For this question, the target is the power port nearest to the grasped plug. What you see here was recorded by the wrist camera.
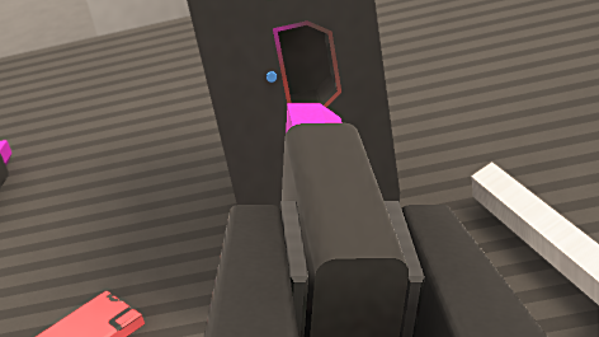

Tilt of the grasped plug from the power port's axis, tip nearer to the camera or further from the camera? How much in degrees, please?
Nearer, 1 degree
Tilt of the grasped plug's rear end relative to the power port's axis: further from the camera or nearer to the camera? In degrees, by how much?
Further, 1 degree
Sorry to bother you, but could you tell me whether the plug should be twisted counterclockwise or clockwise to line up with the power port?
Counterclockwise
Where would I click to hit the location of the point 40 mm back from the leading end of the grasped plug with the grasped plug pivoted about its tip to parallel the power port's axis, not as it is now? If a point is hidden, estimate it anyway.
(351, 301)
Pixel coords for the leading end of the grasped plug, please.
(310, 149)
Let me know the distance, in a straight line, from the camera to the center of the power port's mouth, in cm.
17.3 cm
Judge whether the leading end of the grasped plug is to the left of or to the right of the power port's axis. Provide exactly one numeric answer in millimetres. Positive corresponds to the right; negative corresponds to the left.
-3.7
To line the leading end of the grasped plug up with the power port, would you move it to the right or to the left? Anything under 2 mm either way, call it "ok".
Right
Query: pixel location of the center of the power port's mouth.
(309, 68)
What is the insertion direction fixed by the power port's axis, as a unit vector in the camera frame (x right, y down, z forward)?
[-0.03, -0.51, 0.86]
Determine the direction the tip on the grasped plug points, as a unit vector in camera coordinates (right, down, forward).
[-0.03, -0.53, 0.85]
